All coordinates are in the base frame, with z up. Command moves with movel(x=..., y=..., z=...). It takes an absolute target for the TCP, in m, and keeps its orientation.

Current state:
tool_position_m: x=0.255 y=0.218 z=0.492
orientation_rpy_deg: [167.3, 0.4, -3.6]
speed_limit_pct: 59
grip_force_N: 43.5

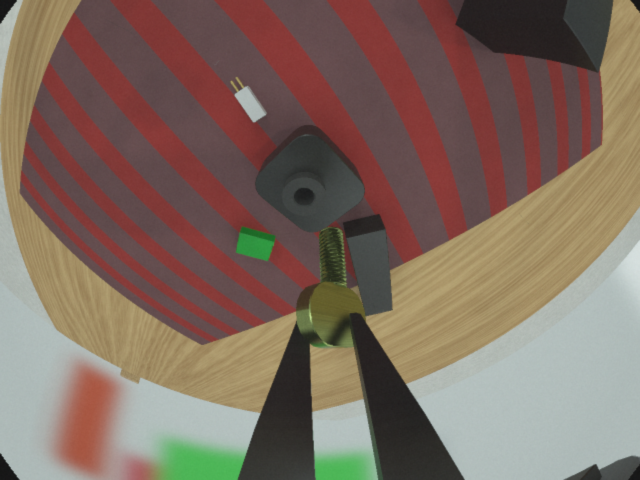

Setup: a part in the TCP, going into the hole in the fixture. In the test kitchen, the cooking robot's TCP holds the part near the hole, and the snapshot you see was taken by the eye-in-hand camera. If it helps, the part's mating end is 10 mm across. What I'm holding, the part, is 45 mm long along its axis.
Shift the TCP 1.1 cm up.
movel(x=0.255, y=0.218, z=0.503)
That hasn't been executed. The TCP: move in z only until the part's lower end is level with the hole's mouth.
movel(x=0.255, y=0.218, z=0.462)
